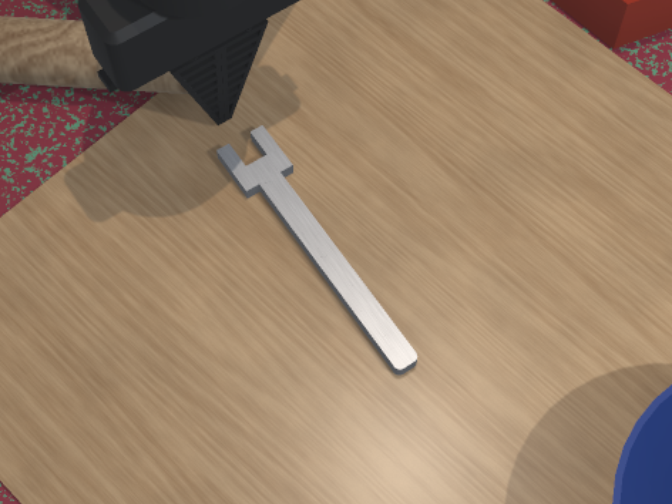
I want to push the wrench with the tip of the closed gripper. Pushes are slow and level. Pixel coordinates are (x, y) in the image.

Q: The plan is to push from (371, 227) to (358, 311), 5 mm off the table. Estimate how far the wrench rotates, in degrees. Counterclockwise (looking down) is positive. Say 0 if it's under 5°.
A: -10
